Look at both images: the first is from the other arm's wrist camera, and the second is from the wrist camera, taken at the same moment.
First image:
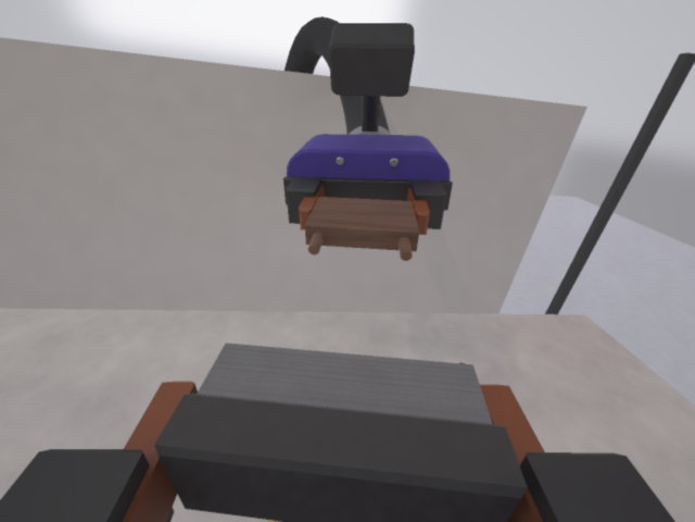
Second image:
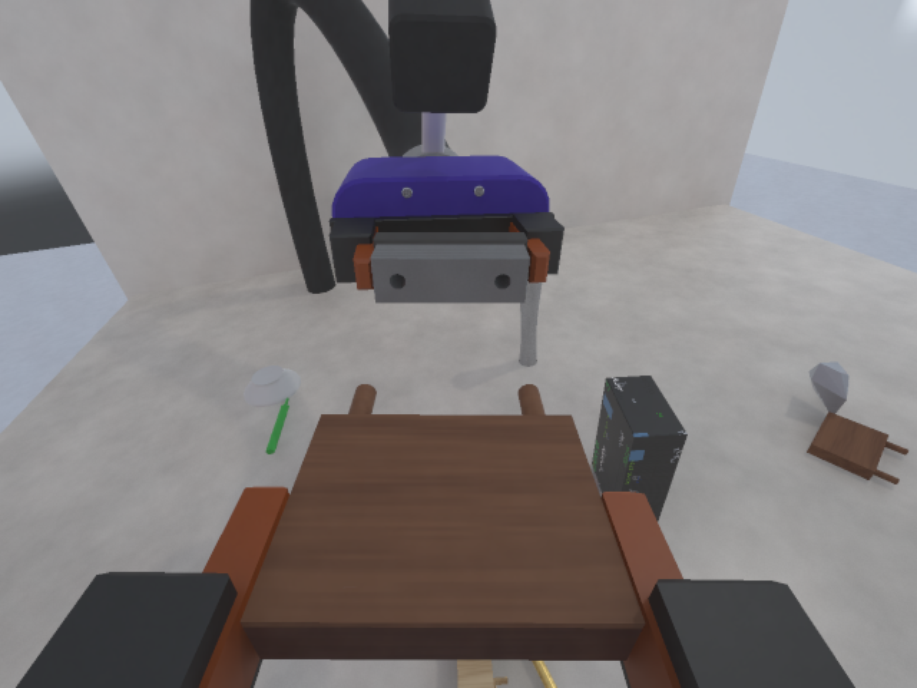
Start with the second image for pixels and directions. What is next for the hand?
It's lined up and straight, so guide it straight in.

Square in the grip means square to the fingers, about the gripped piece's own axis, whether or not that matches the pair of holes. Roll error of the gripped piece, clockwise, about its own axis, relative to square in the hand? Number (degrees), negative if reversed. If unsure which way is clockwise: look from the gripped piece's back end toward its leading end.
-1
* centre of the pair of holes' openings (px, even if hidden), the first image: [344, 378]
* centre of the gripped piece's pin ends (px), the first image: [359, 253]
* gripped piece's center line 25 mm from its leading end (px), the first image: [361, 229]
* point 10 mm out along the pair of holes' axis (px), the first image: [348, 349]
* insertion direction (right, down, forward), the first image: [-0.10, 0.50, -0.86]
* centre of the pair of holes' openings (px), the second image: [450, 281]
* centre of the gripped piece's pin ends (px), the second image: [447, 390]
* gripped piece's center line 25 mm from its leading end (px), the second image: [445, 470]
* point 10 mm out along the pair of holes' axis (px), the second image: [450, 293]
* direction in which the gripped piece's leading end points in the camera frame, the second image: [0.00, -0.53, 0.85]
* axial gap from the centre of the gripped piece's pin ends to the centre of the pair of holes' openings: 65.7 mm
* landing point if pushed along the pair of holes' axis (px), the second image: [449, 281]
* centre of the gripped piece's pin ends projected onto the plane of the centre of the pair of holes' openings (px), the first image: [346, 379]
